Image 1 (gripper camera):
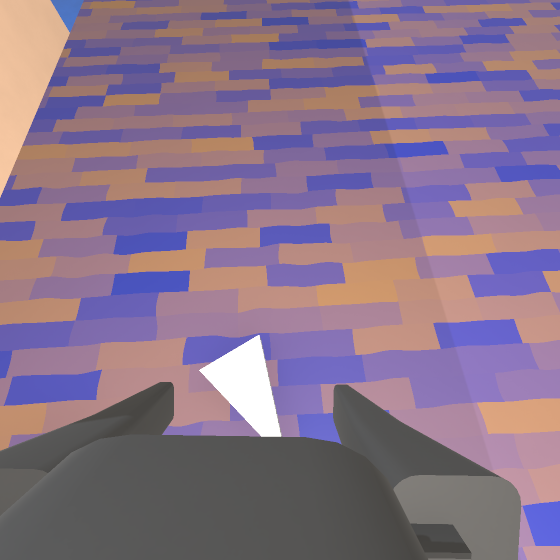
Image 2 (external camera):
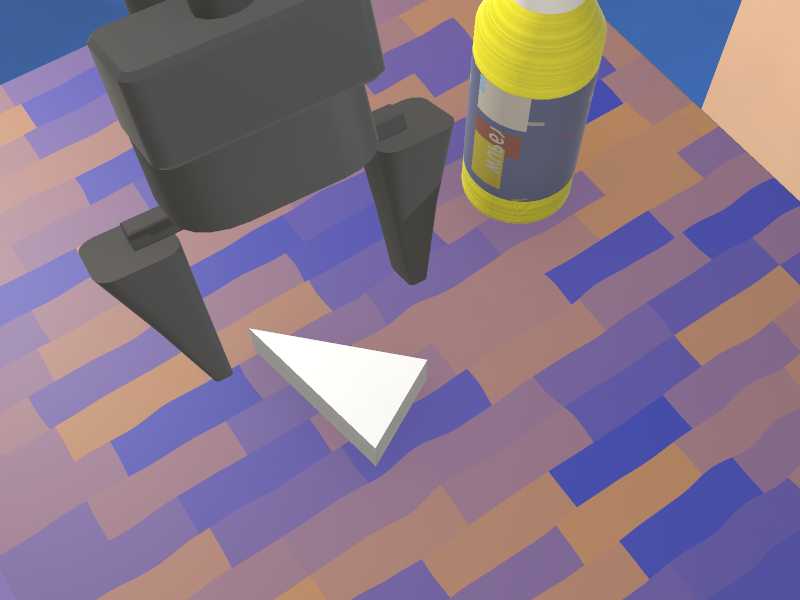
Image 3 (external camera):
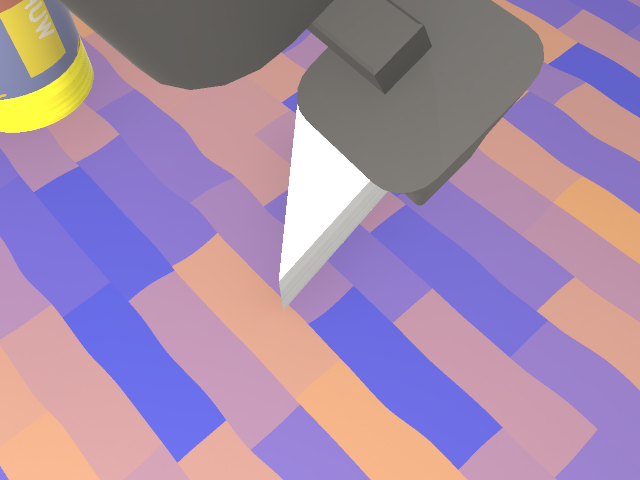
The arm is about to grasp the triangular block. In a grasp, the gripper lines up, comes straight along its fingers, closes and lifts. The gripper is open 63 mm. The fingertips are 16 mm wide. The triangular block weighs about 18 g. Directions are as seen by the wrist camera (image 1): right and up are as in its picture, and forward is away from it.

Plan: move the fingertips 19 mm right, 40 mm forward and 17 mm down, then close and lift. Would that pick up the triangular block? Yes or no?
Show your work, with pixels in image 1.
Open fingertips: (237, 397) and (352, 399)
Their height above the table: 13 mm
Way in: a finger hits the triangular block at (235, 408).
Answer: No

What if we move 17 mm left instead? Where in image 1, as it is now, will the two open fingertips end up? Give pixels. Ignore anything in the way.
(130, 400) and (289, 402)
